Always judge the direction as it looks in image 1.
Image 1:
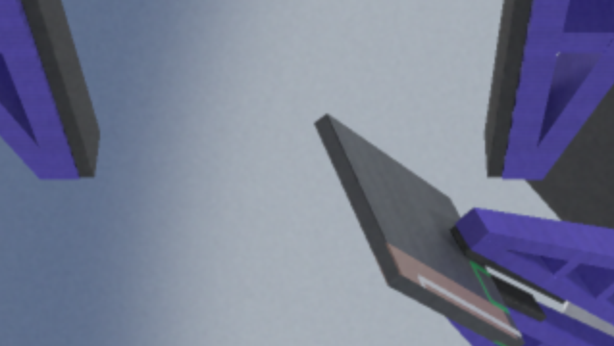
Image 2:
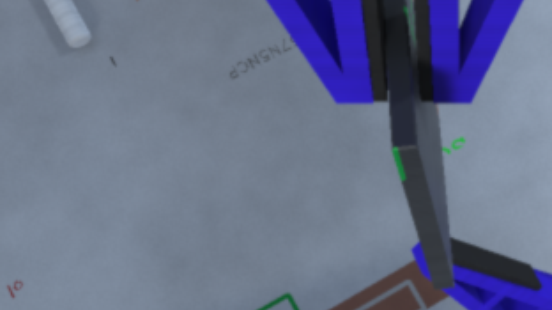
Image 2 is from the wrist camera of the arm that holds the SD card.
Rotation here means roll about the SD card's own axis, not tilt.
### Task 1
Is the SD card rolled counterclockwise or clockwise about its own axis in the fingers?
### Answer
Clockwise
